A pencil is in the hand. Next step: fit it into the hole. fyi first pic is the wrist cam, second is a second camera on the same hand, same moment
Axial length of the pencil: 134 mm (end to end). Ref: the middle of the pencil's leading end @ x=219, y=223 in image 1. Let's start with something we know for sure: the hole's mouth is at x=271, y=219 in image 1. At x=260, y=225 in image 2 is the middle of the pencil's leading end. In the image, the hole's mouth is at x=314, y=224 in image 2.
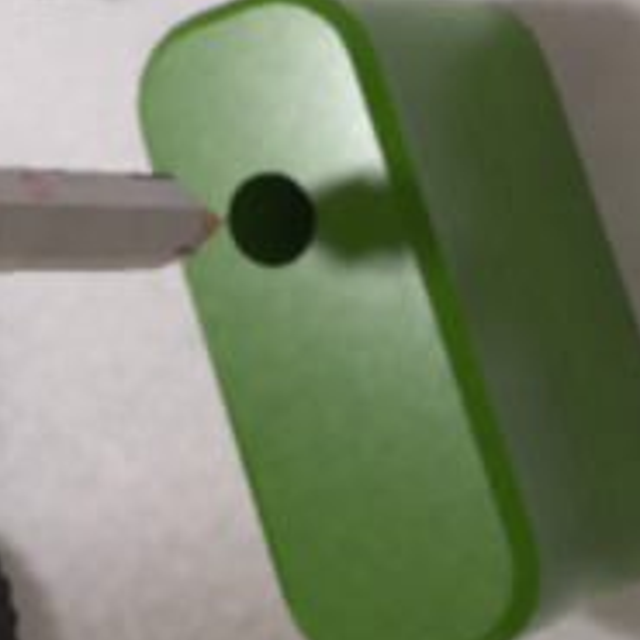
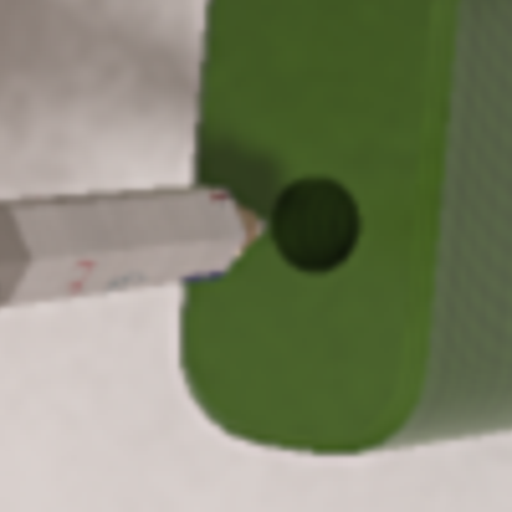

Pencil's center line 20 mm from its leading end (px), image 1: x=97, y=221
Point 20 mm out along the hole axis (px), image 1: x=162, y=231
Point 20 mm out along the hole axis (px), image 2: x=202, y=223
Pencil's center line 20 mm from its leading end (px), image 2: x=137, y=238
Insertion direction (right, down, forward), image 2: [0.58, 0.03, 0.81]
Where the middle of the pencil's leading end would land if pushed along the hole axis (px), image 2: x=313, y=225
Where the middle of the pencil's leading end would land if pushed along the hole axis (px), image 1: x=271, y=218

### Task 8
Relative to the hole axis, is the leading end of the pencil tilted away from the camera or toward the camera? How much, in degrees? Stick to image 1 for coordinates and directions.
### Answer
Toward, 0.6°

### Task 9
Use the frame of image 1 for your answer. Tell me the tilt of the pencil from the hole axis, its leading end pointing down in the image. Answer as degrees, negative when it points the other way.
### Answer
+3.1

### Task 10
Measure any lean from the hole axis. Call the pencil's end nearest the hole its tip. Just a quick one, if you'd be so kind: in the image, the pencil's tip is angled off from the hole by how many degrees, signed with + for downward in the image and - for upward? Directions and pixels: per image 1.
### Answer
+3.1°
